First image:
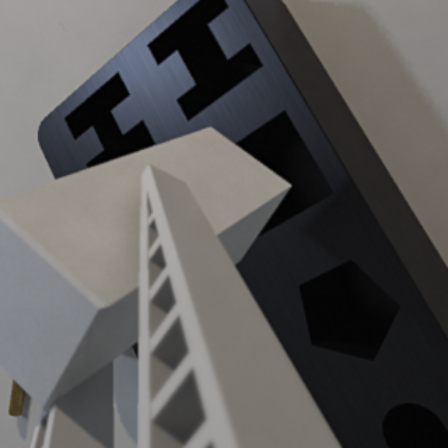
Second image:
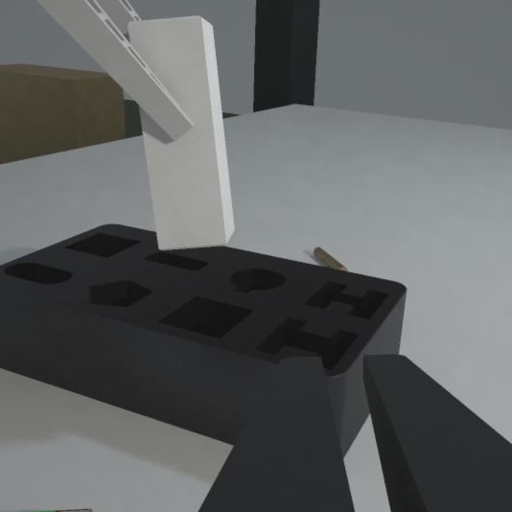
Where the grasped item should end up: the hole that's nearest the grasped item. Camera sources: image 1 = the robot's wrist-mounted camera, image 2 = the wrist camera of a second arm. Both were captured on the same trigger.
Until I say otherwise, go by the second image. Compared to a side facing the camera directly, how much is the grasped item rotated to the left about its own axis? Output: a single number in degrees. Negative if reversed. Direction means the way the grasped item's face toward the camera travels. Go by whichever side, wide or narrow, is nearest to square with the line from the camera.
+11
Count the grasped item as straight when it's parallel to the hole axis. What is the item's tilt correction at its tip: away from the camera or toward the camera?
The tip needs 8° away from the camera.
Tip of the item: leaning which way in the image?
Right
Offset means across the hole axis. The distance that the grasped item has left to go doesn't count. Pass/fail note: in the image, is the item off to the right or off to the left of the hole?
Off to the left
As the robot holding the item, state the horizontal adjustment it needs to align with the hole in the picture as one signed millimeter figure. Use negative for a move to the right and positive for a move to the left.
-3.9 mm
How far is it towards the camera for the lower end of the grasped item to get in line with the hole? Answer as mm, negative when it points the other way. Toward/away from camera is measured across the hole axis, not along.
+2.7
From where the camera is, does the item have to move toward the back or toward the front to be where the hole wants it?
front
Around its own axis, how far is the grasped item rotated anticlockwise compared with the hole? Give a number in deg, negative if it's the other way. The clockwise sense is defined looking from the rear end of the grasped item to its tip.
+23
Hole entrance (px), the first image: (269,175)
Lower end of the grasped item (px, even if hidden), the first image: (227,193)
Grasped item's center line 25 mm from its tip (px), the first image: (189,214)
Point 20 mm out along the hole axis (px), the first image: (244,177)
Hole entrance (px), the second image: (207,315)
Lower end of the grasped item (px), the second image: (198,240)
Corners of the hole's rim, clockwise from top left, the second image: (157,322), (196,296), (254,310), (220,338)
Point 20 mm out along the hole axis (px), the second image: (207,277)
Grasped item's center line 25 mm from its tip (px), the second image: (192,187)
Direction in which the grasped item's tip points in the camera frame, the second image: [0.08, 0.97, 0.24]
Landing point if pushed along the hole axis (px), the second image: (199,313)
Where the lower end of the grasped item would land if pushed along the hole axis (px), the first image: (275,187)
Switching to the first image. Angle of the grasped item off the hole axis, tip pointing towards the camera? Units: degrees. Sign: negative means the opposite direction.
-1
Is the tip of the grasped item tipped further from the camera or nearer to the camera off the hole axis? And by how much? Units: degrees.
Further, 1 deg
